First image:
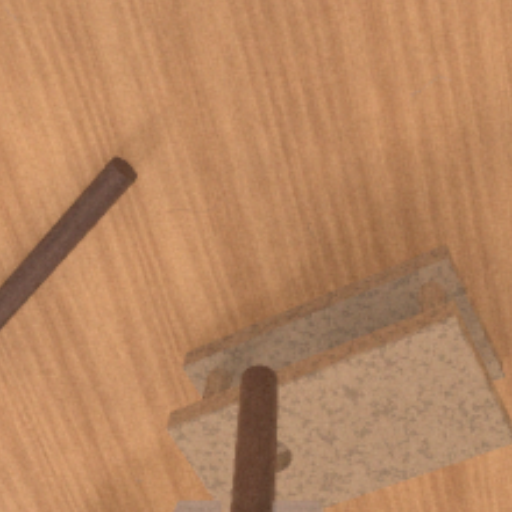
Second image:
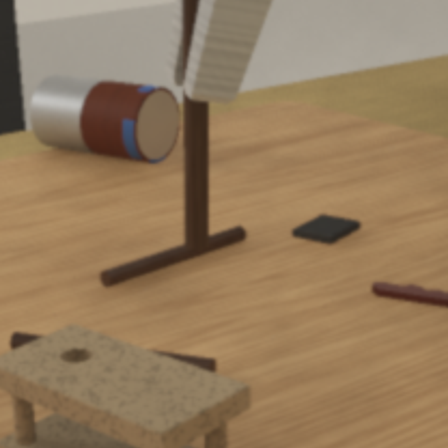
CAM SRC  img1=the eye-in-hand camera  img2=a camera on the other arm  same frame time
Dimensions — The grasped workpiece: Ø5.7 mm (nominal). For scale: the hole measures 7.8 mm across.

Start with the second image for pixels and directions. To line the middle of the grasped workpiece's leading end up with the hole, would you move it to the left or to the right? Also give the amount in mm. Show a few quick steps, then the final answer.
Tip at (196,245), hole at (76,355)
Gap along the axis ≈ 22.1 mm
Pushed straight in, it lands at (199,332)
Its miss has a component of 124.0 px to the right
Scale that way ≈ 4.25 px/mm
Offset = 124.0 / 4.25 = 29.2 mm
Answer: left, 29.2 mm
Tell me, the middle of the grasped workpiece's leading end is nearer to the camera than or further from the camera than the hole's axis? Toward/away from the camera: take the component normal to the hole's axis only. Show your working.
The second image: tip at (196,245), hole at (76,355)
The first image: tip at (259,381), hole at (270,456)
Let g be the gap along the axis, d the offset away from the second image's camera, and s the offset to the right in the second image
s ≈ 29.2 mm
In the second image it looks 23.3 mm out along the axis: 0.91 g + 0.41 d - 0.02 s = 23.3
In the first image it looks -3.1 mm across the axis (right is positive): -0.98 d + 0.21 s = -3.1
Solving: g = 22.0 mm, d = 9.4 mm
Answer: further
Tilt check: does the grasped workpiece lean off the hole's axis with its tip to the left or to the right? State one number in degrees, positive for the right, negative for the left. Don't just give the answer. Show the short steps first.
Tip at (196,245)
50 mm back along its center line: (195,26)
If it were straight, that would be at (190,24)
The difference has a component of 4.5 px to the right
At about 4.7 px/mm, that's 4.5 / 4.7 = 1.0 mm
Its back end leans asin(1.0 / 50) = 1° that way, so its tip points to the left
Answer: -1
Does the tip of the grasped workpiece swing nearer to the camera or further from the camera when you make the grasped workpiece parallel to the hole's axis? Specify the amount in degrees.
nearer, 3°
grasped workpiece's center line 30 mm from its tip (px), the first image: (252,508)
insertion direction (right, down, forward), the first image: [0.11, -0.56, 0.82]
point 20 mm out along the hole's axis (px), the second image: (70,275)
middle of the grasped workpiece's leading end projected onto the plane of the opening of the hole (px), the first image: (270,309)
